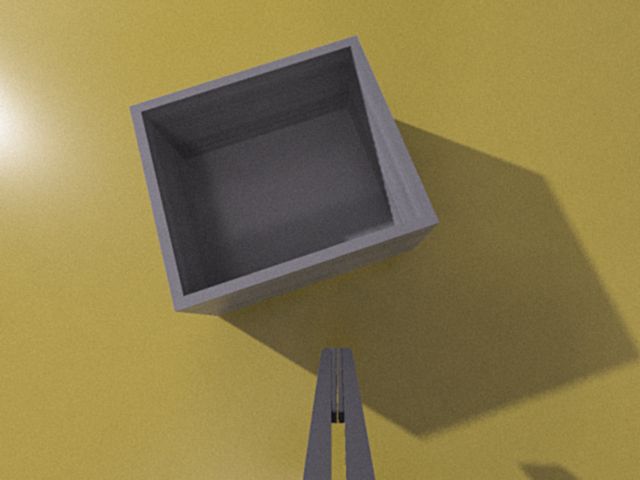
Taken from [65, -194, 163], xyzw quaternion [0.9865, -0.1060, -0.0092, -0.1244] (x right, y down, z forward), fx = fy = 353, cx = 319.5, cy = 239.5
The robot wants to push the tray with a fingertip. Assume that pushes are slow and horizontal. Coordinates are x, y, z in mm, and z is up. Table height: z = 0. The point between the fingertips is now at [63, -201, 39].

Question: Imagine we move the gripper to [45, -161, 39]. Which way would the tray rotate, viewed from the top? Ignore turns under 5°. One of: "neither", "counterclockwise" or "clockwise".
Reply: clockwise

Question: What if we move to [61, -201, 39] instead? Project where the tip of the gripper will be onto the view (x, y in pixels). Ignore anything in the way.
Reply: [328, 354]

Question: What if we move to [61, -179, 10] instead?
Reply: [318, 297]

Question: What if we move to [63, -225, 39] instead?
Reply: [352, 428]

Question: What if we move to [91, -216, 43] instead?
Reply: [433, 383]

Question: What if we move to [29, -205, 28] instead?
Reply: [246, 382]
